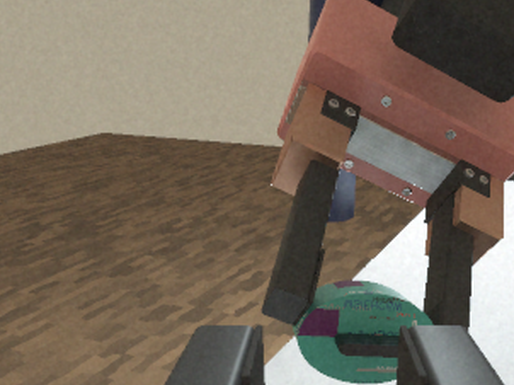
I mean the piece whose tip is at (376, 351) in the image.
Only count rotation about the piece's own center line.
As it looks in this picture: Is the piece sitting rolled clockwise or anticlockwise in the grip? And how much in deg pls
19° anticlockwise

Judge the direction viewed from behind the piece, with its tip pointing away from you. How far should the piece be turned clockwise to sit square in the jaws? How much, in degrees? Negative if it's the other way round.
-19
